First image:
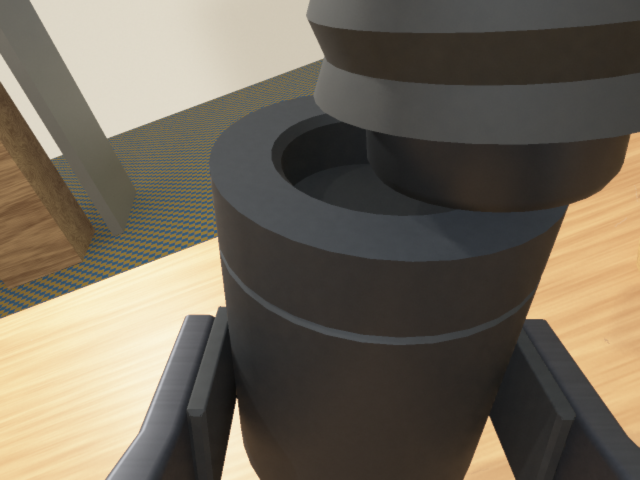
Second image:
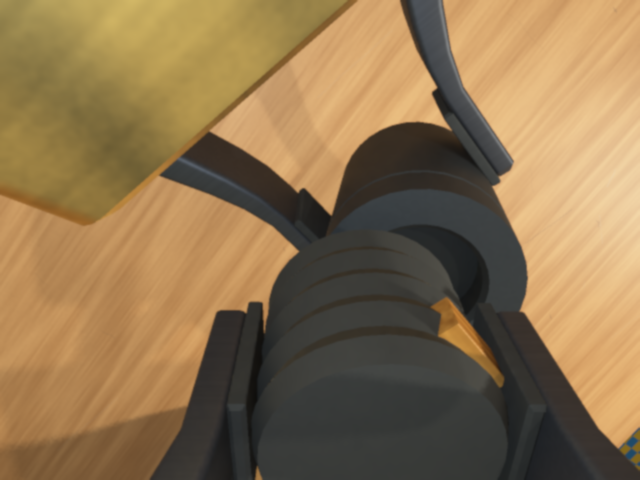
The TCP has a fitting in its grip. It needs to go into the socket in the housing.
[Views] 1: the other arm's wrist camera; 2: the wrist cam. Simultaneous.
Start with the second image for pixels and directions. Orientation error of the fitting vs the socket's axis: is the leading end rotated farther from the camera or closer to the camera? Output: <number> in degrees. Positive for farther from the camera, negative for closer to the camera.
0
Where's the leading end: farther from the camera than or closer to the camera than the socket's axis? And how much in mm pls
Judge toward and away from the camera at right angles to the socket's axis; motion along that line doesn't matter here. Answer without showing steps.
Closer, 0.6 mm
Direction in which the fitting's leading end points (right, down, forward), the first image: [0.09, 0.85, 0.51]
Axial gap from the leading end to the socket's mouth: 2.4 mm
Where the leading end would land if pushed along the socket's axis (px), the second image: (359, 280)
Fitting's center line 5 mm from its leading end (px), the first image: (491, 92)
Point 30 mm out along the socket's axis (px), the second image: (431, 458)
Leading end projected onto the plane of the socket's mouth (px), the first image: (478, 187)
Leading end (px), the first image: (485, 159)
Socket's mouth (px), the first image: (385, 152)
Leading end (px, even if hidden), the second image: (357, 289)
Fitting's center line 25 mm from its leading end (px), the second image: (377, 426)
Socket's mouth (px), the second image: (418, 285)
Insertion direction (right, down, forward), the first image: [-0.02, 0.81, 0.59]
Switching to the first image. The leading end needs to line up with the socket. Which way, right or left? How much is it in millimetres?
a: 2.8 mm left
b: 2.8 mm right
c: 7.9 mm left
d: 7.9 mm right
c
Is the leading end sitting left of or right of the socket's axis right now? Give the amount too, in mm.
Right, 7.9 mm
